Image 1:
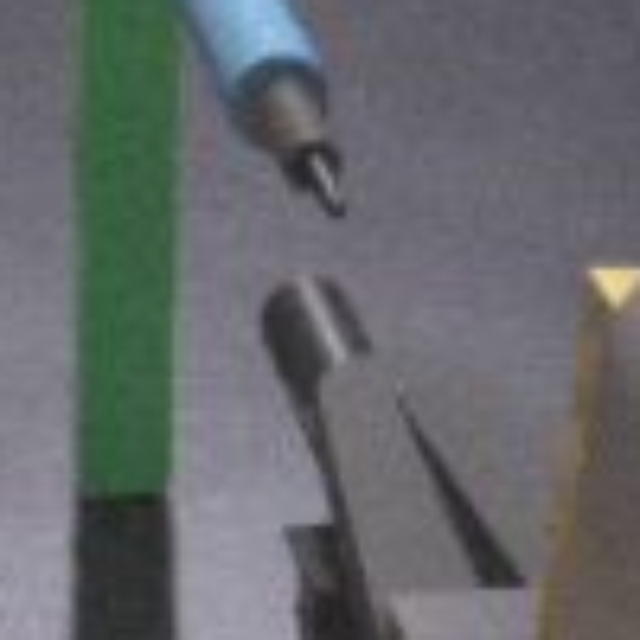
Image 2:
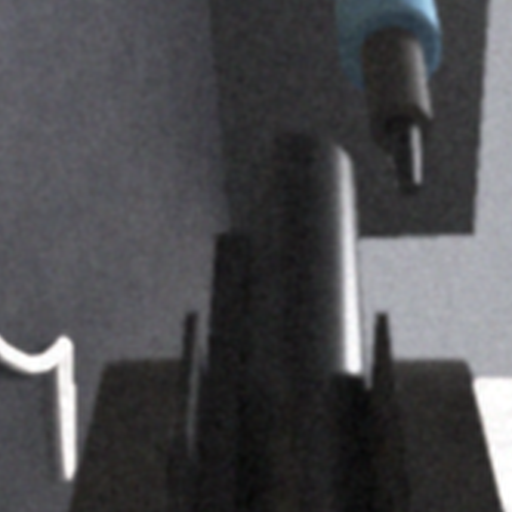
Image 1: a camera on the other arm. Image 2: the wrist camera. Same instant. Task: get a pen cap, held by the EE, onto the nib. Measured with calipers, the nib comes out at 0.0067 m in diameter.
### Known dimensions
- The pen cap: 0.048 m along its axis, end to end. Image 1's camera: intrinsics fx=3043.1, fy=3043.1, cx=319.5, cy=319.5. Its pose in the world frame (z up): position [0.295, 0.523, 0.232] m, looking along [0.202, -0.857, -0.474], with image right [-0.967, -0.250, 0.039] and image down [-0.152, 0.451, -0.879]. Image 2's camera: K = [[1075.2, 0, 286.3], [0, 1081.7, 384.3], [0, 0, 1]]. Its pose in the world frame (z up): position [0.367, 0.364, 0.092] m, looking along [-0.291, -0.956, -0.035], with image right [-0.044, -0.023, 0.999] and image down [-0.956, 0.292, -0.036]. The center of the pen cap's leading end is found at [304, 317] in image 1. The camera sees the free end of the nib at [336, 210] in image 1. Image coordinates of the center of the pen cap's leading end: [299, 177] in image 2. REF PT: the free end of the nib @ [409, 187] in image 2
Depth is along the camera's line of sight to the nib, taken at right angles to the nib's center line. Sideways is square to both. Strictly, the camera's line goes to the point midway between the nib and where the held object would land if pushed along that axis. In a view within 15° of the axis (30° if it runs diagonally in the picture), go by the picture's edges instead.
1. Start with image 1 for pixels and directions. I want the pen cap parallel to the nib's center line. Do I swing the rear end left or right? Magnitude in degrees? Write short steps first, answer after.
Leading end at [304, 317]
10 mm back along its center line: [327, 366]
If it were straight, that would be at [327, 366]
The difference has a component of 0.0 px left
At about 10.48 px/mm, that's 0.0 / 10.48 = 0.0 mm
Its rear end leans asin(0.0 / 10) = 0° that way
=> 0 deg
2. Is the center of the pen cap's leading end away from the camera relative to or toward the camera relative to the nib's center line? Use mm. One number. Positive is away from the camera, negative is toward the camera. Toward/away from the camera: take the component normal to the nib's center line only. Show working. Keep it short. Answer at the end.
Image 1: leading end at [304, 317], nib at [336, 210]
Image 2: leading end at [299, 177], nib at [409, 187]
Let g be the gap along the axis, d the offset away from image 1's camera, and s the offset to the right in image 1
s ≈ -7.6 mm
In image 1 it looks 7.8 mm out along the axis: 0.5 g + 0.87 d + 0.02 s = 7.8
In image 2 it looks -9.4 mm across the axis (right is positive): -0.95 d + 0.3 s = -9.4
Solving: g = 2.9 mm, d = 7.5 mm
=> 7.5
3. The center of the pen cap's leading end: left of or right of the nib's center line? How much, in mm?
left, 7.6 mm
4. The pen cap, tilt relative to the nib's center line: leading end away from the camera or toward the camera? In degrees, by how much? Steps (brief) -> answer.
Leading end at [304, 317]
10 mm back along its center line: [327, 366]
If it were straight, that would be at [327, 366]
The difference has a component of 0.0 px toward the camera
At about 8.86 px/mm, that's 0.0 / 8.86 = 0.0 mm
Its rear end leans asin(0.0 / 10) = 0° that way
=> 0 deg
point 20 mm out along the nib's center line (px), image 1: [387, 306]
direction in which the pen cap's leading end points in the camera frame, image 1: [-0.23, -0.47, 0.85]
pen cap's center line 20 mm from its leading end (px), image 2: [302, 328]
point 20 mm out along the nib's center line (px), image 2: [429, 332]
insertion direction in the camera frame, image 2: [0.00, -0.70, 0.71]
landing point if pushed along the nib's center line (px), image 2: [299, 158]
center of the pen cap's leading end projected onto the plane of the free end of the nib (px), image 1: [297, 303]
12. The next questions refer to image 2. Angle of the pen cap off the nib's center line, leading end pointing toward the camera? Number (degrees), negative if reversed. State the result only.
0
